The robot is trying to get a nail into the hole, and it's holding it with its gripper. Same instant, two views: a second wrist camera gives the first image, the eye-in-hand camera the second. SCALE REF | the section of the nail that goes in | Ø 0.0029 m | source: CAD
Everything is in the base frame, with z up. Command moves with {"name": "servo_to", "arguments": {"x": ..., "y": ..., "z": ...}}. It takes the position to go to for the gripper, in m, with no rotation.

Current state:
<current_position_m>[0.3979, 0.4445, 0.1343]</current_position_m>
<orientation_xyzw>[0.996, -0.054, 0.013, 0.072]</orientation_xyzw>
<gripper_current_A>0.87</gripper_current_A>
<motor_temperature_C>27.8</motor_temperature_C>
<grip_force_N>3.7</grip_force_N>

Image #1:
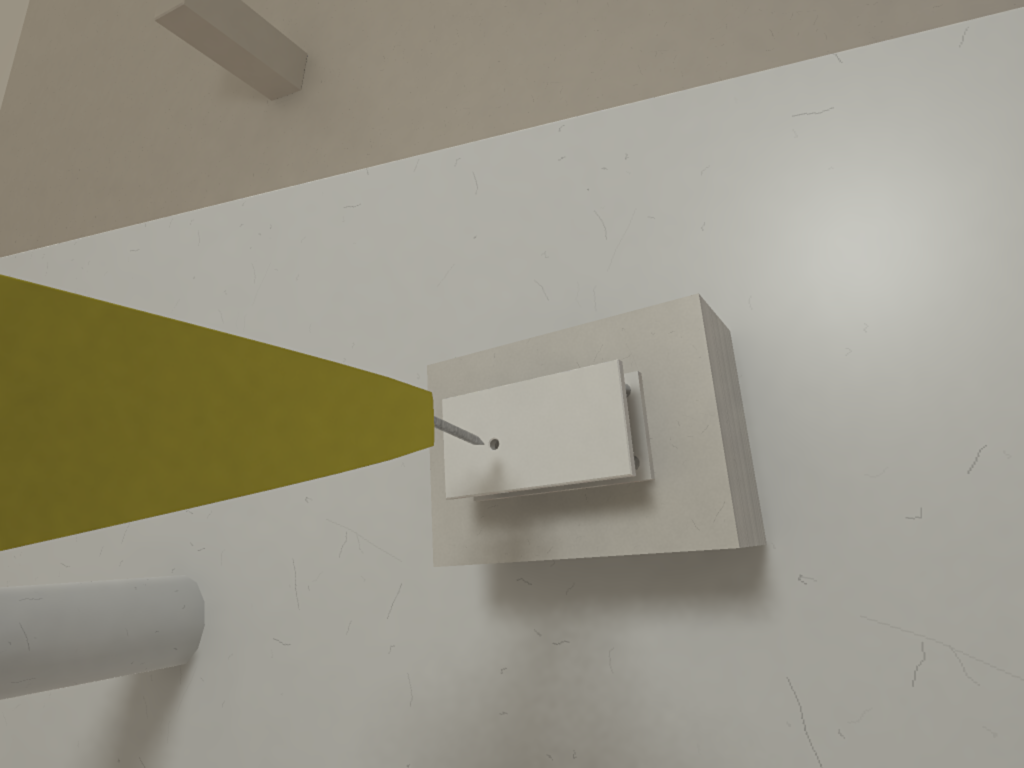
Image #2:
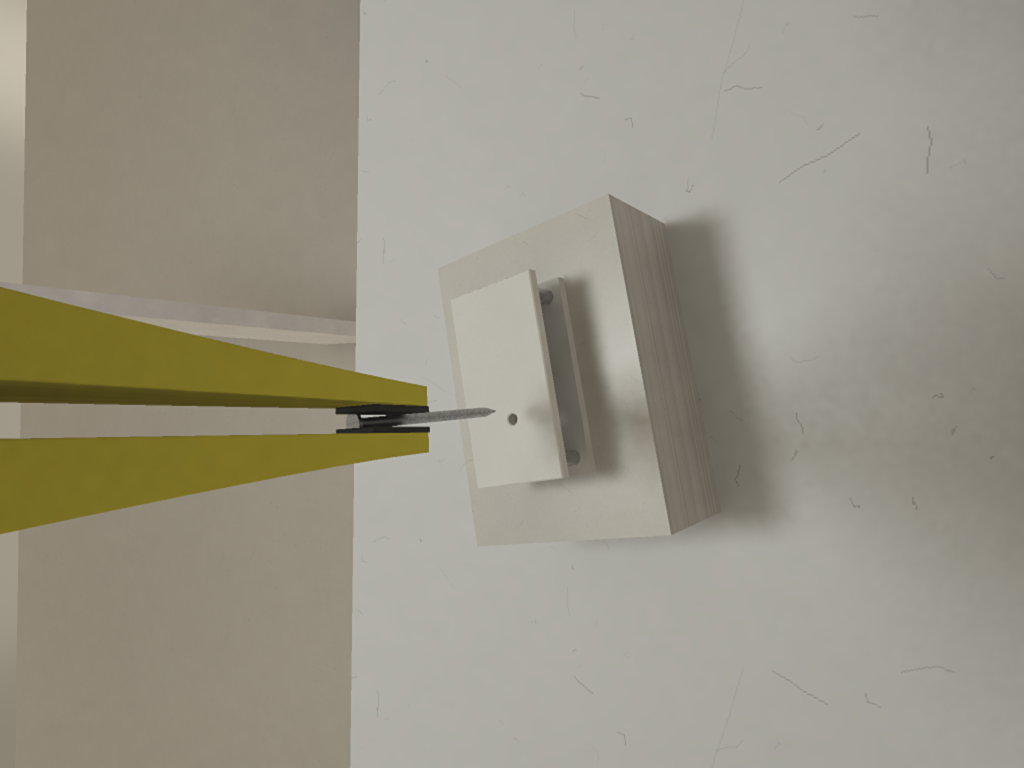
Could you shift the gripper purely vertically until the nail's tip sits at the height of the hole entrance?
{"name": "servo_to", "arguments": {"x": 0.3979, "y": 0.4445, "z": 0.1246}}
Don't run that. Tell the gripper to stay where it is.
{"name": "servo_to", "arguments": {"x": 0.3979, "y": 0.4445, "z": 0.1343}}
